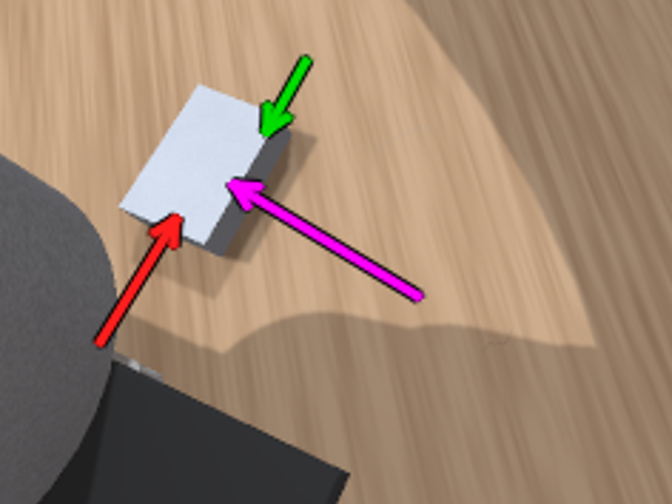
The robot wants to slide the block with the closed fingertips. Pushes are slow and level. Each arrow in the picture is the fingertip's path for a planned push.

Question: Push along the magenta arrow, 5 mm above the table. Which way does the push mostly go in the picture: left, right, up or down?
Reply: left

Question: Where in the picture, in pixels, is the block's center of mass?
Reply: [210, 168]

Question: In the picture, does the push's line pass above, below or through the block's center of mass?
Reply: Through it

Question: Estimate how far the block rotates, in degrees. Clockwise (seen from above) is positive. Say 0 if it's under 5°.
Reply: 0
